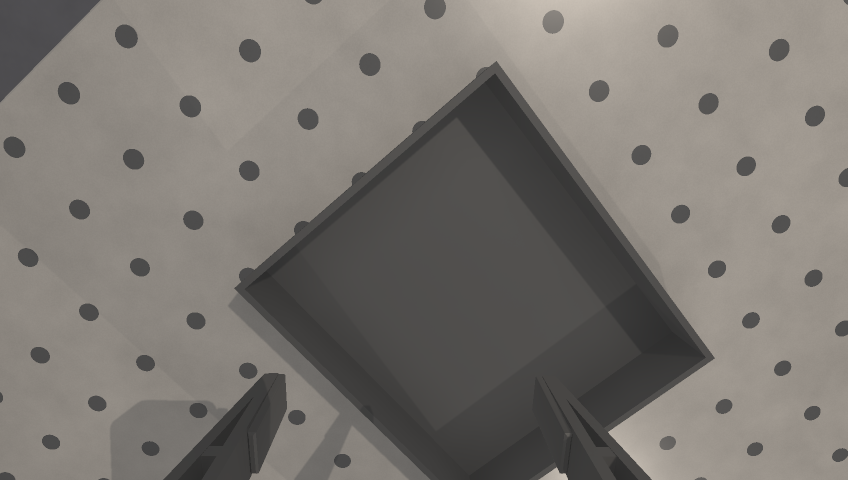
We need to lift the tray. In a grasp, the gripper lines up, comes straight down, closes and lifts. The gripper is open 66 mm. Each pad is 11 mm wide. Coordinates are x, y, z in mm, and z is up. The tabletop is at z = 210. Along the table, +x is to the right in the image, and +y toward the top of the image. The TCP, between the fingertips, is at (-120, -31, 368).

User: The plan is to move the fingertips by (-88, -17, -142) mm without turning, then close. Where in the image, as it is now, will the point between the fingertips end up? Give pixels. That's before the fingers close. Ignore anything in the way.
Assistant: (261, 278)

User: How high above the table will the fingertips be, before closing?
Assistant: 17 mm

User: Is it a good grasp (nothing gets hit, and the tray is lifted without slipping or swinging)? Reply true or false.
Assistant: true
